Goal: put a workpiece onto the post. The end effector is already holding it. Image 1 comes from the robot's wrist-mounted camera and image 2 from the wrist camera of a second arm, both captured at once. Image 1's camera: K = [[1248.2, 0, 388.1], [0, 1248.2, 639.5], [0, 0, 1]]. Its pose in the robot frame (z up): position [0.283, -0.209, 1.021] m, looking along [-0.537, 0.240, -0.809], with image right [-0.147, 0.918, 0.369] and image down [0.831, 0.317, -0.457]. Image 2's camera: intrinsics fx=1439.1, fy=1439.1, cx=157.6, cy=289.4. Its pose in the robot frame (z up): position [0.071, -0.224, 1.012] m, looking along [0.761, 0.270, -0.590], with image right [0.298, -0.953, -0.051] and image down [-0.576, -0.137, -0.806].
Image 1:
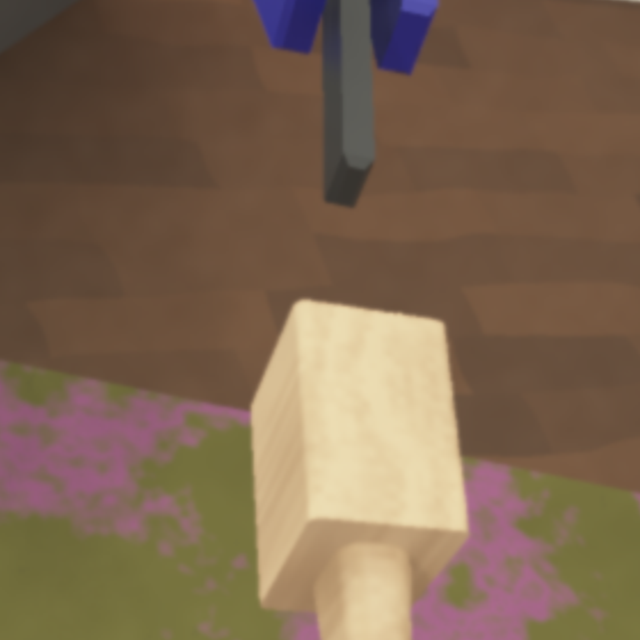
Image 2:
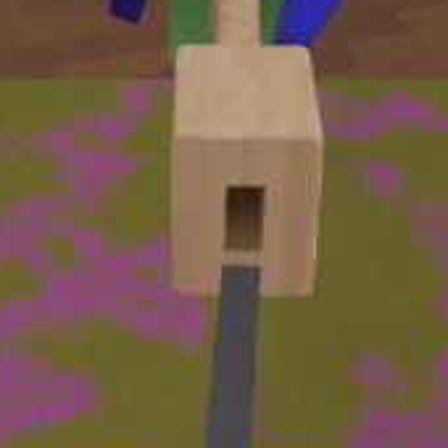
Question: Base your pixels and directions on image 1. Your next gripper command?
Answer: Swing the workpiece's tail end 3° to the left and 2° nearer to the camera, pivoting on its leading end. Shift the workpiece 1 mm to the right and 4 mm nearer to the camera. Then push it straight on.
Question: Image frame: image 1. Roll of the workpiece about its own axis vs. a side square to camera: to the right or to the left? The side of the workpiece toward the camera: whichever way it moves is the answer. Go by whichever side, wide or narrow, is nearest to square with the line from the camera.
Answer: Right
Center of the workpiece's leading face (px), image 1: (343, 366)
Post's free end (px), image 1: (349, 187)
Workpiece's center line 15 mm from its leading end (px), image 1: (354, 494)
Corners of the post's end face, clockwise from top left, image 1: (349, 166), (364, 169), (349, 207), (333, 203)
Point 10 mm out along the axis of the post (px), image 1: (350, 260)
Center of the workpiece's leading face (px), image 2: (244, 219)
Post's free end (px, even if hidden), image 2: (240, 294)
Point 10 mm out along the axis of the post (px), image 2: (245, 237)
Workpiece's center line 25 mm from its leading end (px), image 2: (240, 116)
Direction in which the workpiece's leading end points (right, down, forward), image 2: [-0.03, 0.53, -0.85]
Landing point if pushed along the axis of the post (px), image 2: (235, 330)
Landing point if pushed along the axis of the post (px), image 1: (340, 214)
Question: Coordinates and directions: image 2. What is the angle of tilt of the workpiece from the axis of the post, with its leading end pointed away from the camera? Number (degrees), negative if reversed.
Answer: -1
